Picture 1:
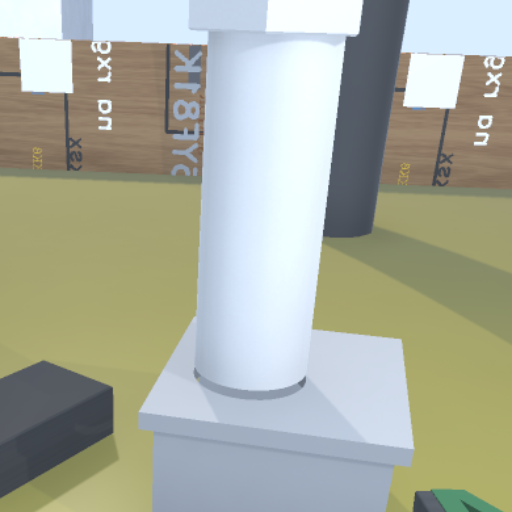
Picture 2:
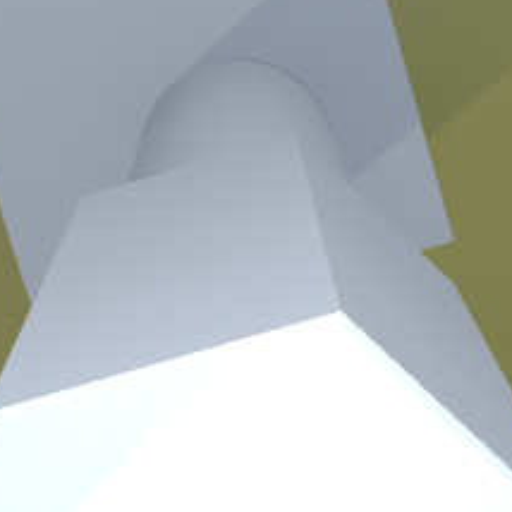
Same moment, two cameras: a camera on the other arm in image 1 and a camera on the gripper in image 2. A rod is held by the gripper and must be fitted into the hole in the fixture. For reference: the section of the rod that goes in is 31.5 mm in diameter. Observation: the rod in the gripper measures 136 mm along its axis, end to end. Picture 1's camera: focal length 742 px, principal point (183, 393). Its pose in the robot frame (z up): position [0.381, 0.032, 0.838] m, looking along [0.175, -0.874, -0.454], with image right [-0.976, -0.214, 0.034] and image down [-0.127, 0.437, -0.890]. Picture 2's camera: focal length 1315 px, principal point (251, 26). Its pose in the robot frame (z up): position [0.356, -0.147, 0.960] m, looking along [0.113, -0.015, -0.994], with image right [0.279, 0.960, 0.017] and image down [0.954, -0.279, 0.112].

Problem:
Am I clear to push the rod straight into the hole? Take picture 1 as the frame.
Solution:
Yes. It's lined up and straight, so push it straight in.
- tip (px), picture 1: (250, 365)
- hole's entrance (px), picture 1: (249, 374)
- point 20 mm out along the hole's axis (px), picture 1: (255, 307)
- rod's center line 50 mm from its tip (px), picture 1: (264, 184)
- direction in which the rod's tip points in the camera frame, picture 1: [-0.03, 0.89, 0.45]
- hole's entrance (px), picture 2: (237, 153)
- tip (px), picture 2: (237, 157)
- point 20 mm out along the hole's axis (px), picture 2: (238, 181)
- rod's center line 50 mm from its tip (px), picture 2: (239, 244)
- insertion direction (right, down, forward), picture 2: [-0.02, -0.11, 0.99]
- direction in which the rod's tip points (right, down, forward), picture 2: [-0.02, -0.12, 0.99]
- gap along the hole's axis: 0.27 cm
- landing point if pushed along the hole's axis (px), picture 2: (237, 154)
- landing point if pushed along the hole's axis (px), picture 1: (249, 374)
